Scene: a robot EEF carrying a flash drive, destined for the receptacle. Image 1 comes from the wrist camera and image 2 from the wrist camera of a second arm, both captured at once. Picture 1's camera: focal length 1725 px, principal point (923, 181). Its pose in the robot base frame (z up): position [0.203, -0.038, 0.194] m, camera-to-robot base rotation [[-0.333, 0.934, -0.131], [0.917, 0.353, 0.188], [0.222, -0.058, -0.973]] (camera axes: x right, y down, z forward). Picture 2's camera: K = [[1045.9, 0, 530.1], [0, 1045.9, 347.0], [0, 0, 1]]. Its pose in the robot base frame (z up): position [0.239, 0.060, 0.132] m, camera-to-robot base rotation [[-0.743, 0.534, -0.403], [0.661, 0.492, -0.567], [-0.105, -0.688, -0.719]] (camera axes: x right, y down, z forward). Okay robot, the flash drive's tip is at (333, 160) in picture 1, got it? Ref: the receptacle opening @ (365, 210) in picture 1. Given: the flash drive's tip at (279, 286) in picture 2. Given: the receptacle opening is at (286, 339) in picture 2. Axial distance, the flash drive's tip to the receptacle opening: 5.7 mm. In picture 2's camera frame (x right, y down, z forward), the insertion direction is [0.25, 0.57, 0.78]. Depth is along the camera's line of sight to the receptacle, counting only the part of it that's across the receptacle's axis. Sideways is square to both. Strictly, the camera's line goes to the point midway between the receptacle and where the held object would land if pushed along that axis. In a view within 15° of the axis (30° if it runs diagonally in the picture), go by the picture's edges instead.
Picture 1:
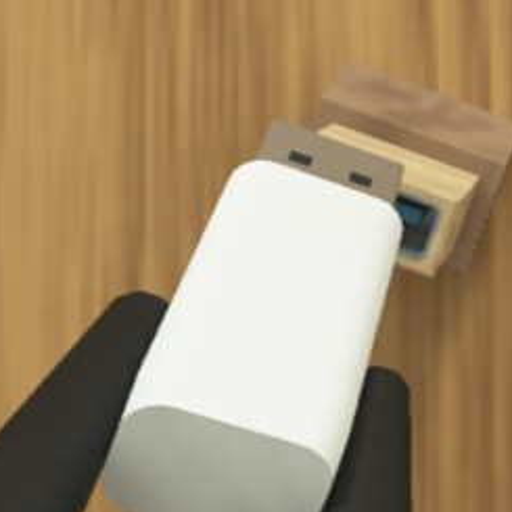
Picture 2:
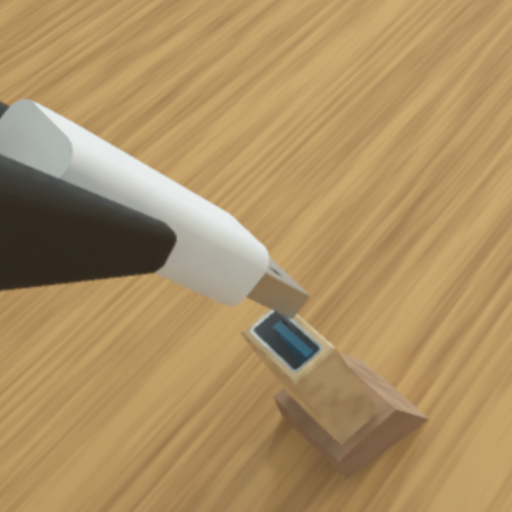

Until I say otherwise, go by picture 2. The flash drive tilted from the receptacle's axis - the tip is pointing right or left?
Right

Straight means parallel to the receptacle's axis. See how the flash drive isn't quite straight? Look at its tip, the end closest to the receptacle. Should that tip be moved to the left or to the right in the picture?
Left

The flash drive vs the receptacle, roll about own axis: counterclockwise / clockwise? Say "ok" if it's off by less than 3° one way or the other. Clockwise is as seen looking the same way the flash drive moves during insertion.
ok

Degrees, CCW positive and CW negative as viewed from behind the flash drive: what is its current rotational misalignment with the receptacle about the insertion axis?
-2.1°

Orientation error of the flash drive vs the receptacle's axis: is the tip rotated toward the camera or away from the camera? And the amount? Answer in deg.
Away, 10.3°

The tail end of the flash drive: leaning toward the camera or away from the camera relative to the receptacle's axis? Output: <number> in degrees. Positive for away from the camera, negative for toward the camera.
-10.3

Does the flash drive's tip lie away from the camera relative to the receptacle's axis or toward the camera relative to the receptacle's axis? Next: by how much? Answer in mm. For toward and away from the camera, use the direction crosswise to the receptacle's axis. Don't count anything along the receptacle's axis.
Away, 4 mm

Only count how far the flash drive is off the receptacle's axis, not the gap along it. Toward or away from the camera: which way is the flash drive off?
Away from the camera
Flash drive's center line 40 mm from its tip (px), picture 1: (239, 418)
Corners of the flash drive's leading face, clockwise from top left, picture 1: (274, 116), (406, 163), (389, 203), (258, 158)
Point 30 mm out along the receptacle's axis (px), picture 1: (302, 265)
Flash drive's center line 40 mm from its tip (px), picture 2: (73, 178)
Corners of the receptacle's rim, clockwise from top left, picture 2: (251, 330), (277, 308), (321, 348), (295, 371)
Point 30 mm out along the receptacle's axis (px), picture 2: (185, 204)
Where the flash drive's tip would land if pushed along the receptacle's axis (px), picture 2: (295, 309)
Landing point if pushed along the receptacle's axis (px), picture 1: (344, 154)

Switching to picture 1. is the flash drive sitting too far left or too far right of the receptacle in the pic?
too far left

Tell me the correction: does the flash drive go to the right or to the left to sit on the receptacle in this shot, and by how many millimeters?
To the right, 2 millimeters
